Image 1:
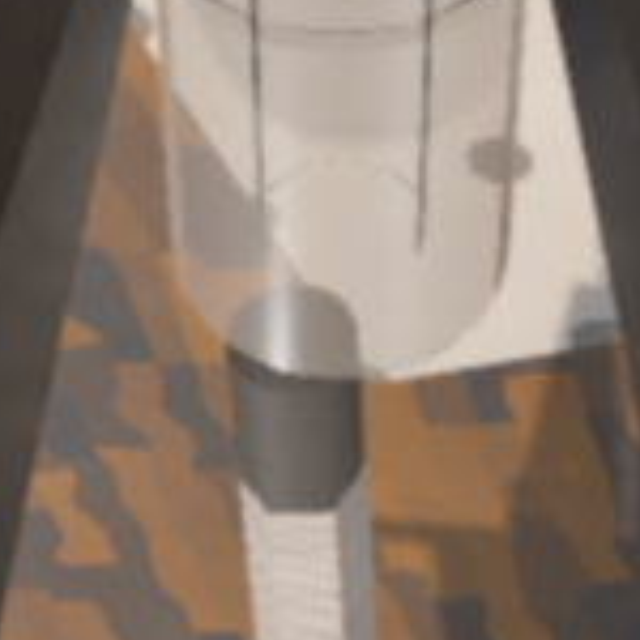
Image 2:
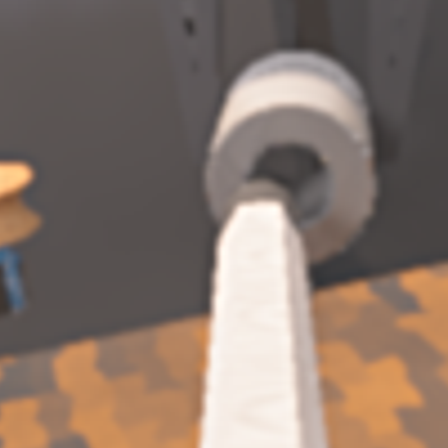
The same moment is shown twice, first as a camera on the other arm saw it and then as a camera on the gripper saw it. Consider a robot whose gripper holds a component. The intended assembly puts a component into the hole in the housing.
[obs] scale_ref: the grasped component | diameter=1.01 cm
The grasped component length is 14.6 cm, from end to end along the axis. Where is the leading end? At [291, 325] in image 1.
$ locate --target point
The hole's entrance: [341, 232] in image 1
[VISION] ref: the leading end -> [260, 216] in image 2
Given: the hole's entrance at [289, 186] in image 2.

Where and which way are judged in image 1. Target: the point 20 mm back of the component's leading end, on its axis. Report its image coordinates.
[306, 510]
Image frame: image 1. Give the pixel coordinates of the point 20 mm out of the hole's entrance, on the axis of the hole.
[341, 416]
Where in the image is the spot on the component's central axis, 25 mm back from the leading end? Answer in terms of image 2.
[261, 256]
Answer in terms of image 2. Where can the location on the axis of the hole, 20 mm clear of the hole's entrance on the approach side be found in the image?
[286, 224]
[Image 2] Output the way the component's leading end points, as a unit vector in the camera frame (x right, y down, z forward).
[-0.03, -0.31, 0.95]
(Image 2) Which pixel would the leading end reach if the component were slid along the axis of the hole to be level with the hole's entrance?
[263, 195]
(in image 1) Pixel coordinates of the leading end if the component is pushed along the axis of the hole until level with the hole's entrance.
[288, 217]
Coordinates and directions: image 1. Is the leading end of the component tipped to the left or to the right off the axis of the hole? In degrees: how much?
2.6° left
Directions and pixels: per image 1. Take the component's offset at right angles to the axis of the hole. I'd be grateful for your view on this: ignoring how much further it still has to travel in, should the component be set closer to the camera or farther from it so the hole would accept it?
closer
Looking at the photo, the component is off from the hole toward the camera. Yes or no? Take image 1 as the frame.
No
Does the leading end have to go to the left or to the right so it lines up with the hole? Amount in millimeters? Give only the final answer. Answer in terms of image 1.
3.7 mm right
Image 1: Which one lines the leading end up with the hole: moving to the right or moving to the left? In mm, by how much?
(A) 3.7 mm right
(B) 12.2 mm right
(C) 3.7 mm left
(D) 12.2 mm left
A
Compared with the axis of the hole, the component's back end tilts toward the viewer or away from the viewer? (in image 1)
Toward
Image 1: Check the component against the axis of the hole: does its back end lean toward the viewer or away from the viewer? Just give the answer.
Toward
